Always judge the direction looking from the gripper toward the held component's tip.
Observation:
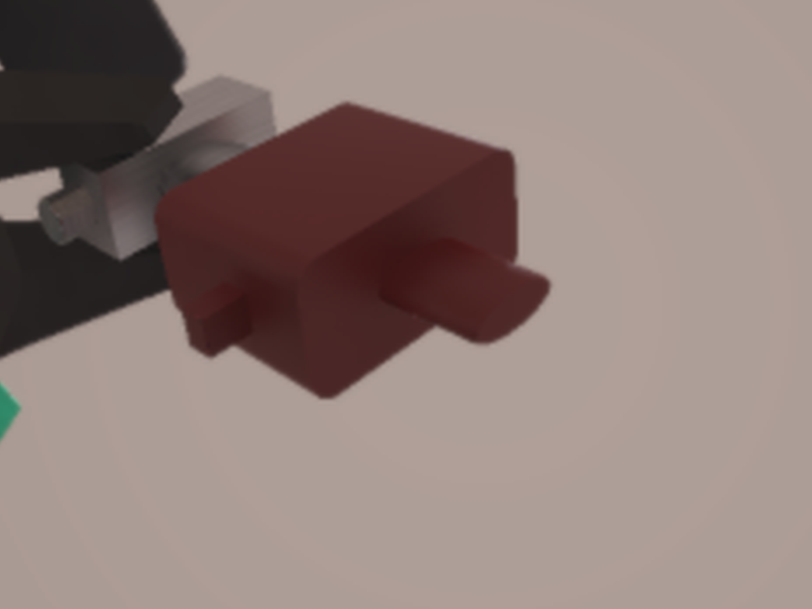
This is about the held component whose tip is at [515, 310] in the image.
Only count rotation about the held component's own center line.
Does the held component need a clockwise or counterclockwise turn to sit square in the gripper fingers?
clockwise
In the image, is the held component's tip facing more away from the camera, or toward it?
toward
